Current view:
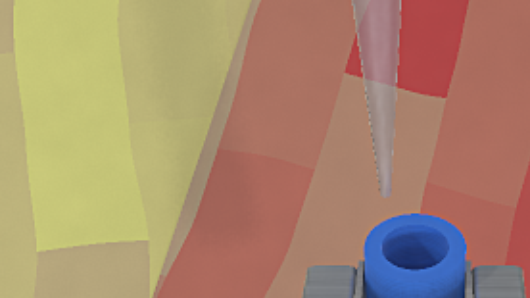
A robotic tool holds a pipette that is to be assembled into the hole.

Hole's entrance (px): (415,246)
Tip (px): (385,193)
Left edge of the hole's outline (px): (381,247)
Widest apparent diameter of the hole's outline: 67 px
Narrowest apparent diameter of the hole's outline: 45 px
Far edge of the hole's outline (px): (414,224)
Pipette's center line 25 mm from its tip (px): (377,20)
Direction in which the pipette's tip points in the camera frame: [0.01, 0.77, 0.63]
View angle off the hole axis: 48°
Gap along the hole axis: 7.2 mm
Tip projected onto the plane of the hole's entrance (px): (386,238)

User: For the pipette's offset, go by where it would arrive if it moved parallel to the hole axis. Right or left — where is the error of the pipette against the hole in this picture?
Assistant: Left

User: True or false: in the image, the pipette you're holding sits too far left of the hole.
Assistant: True

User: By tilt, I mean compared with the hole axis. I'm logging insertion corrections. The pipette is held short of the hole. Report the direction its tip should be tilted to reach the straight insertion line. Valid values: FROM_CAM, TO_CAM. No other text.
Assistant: TO_CAM

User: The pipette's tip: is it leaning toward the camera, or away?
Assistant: away

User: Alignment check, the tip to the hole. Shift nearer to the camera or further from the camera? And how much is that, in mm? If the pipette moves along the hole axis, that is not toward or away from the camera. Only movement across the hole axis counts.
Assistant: Nearer, 1.7 mm

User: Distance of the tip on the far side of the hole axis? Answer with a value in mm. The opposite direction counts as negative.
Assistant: +1.7

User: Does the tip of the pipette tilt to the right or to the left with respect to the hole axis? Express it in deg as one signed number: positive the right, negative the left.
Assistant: +1
